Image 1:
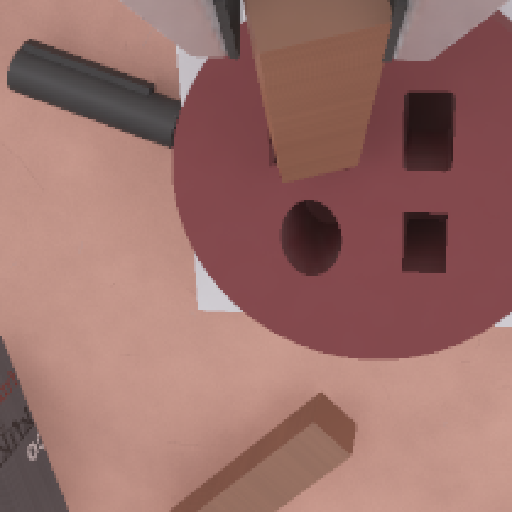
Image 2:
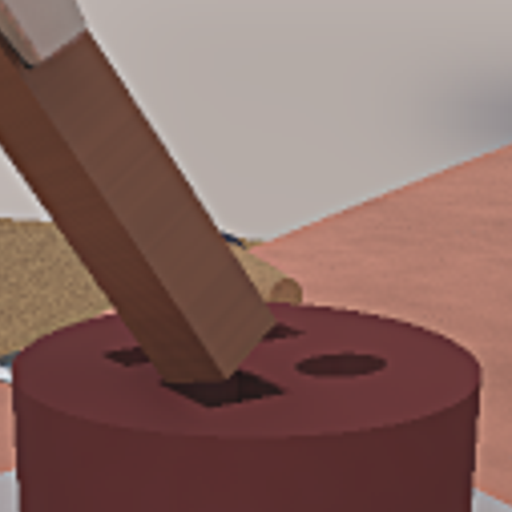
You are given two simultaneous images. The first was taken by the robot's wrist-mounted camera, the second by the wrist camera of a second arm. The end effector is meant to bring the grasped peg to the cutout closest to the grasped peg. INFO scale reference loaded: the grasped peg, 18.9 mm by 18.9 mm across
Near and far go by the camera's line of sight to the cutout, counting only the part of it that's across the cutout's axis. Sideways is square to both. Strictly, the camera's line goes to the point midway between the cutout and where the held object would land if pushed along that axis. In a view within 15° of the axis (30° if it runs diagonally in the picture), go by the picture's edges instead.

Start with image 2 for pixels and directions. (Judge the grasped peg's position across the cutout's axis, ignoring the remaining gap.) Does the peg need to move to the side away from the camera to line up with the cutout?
No

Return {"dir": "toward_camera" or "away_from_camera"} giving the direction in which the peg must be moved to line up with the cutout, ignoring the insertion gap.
{"dir": "toward_camera"}

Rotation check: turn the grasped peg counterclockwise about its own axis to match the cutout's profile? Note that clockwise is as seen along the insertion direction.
No

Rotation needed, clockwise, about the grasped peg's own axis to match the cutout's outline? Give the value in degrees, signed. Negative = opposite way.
14.9

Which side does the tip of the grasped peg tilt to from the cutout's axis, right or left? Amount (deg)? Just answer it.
Right, 30.3 degrees

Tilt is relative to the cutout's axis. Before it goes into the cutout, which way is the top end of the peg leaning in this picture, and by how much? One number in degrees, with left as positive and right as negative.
30.3°

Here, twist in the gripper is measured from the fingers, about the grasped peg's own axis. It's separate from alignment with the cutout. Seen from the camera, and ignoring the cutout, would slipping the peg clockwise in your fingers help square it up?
Yes

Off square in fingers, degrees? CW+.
-14.9°

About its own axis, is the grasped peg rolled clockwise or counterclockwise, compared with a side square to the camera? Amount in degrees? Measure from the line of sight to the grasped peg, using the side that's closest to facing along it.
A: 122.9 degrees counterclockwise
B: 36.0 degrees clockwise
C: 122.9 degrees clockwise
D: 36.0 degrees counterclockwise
D

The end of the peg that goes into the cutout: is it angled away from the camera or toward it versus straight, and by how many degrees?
Away from the camera, 10.7°

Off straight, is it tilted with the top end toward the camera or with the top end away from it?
Top toward

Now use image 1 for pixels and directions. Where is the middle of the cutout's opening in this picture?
(308, 129)

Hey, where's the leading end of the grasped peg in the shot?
(310, 138)

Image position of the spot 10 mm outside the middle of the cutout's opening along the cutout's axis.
(301, 140)

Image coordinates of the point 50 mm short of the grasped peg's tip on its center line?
(310, 69)

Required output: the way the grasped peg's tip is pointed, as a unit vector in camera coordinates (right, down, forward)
[0.01, 0.15, 0.99]

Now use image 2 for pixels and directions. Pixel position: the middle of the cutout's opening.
(225, 386)

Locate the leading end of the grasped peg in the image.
(221, 352)

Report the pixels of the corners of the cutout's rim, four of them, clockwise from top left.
(160, 382), (238, 367), (291, 391), (210, 407)

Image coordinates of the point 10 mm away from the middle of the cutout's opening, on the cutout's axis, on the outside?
(225, 340)

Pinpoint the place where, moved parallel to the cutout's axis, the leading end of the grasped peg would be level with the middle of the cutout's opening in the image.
(221, 384)

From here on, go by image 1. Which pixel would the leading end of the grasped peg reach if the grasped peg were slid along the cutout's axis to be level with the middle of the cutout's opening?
(315, 130)
